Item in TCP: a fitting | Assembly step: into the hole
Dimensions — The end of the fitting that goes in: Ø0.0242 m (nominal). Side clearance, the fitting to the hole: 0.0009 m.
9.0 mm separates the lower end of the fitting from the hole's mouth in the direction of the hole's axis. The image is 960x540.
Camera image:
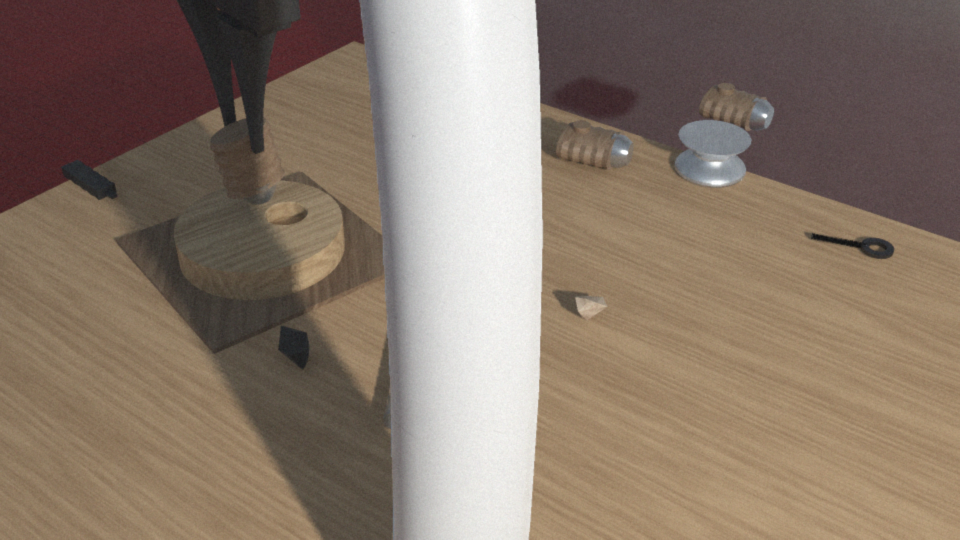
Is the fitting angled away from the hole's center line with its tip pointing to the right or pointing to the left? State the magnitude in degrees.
Right, 8°

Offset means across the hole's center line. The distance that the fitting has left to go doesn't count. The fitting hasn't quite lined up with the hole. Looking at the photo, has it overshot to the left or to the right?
It has overshot to the left.

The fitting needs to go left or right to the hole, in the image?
Right

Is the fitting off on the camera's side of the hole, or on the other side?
the other side

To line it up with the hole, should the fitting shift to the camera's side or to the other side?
the camera's side
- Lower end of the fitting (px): [260, 197]
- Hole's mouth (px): [286, 213]
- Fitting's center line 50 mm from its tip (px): [238, 130]
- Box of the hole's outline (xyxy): [266, 202, 306, 224]
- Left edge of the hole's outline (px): [265, 215]
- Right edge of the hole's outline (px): [306, 210]
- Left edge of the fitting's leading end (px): [247, 200]
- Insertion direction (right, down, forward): [0.00, 0.81, 0.59]
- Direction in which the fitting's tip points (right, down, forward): [0.14, 0.77, 0.62]
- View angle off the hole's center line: 57°
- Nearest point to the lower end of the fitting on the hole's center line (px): [284, 201]
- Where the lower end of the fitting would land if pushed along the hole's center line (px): [262, 209]
